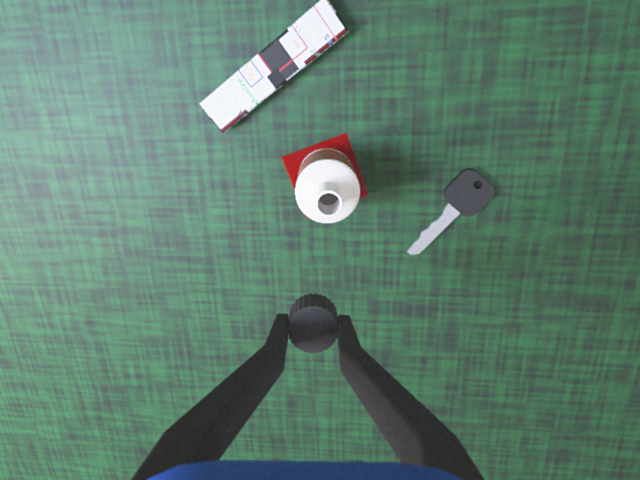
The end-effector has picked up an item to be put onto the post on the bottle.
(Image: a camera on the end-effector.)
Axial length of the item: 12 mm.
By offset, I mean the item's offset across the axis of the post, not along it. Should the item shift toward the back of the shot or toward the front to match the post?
Toward the front
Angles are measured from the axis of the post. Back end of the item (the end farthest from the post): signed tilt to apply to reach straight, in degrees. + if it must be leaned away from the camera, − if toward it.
4.9°
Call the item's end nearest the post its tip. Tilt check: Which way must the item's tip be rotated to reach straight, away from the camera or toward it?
The tip must be rotated 4.9° toward the camera.
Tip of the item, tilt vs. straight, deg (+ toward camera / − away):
-4.9°
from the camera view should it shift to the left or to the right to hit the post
to the right
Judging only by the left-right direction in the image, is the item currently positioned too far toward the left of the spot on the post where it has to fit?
Yes
